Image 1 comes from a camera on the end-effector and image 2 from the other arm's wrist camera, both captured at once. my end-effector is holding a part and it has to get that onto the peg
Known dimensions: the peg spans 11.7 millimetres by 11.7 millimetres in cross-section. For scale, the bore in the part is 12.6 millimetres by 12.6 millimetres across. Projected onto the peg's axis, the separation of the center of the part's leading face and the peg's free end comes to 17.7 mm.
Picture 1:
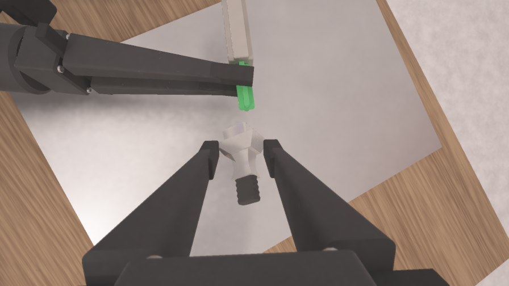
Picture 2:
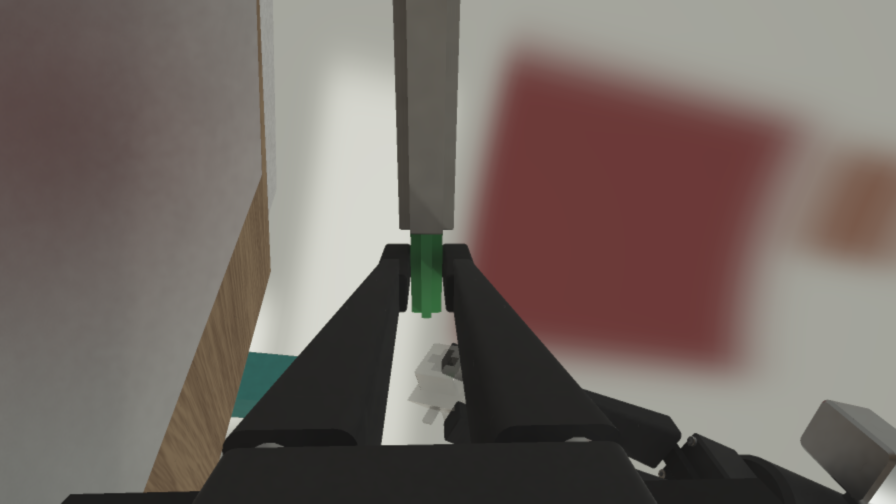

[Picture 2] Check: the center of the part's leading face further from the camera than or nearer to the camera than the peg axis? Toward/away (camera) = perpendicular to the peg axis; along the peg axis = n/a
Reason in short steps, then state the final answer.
Picture 2: leading end at (442, 359), peg at (426, 312)
Picture 1: leading end at (239, 131), peg at (247, 109)
Let g be the gap along the axis, d the offset away from picture 2's camera, and s the offset to the right in picture 2
s ≈ 6.7 mm
In picture 2 it looks 18.9 mm out along the axis: 0.83 g - 0.56 d + 0.01 s = 18.9
In picture 1 it looks -7.1 mm across the axis (right is positive): 1.0 d + 0.05 s = -7.1
Solving: g = 17.7 mm, d = -7.4 mm
Answer: Nearer
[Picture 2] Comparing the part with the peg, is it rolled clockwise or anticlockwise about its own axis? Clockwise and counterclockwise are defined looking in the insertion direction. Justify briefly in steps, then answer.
Across its leading end, its midline runs from (423, 357) to (463, 363)
Matched to the peg, that would run from (421, 364) to (465, 355)
So it's rolled about 29° anticlockwise
Answer: Anticlockwise
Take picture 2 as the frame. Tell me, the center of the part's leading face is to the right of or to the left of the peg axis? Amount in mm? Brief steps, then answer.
Leading end at (442, 359), peg at (426, 312)
Gap along the axis ≈ 17.7 mm
Pushed straight on, it lands at (443, 323)
Its miss has a component of 17.3 px to the right
Scale that way ≈ 2.57 px/mm
Offset = 17.3 / 2.57 = 6.7 mm
Answer: Right, 6.7 mm
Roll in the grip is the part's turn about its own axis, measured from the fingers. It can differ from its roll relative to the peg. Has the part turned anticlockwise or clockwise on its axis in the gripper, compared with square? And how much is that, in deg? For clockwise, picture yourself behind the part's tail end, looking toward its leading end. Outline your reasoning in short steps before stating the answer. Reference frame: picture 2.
Across its leading end, its midline runs from (423, 357) to (463, 363)
Square in the fingers, that would run from (421, 365) to (465, 354)
So it's rolled about 30° anticlockwise
Answer: Anticlockwise, 30°
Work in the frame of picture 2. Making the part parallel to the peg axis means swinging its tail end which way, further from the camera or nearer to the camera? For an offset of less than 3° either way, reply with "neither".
neither
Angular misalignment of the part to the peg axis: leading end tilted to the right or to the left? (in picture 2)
Left
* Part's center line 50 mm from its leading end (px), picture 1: (249, 200)
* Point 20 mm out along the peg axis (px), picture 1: (250, 135)
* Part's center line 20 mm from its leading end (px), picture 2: (454, 396)
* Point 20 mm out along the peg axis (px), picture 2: (426, 352)
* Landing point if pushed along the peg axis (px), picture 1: (236, 107)
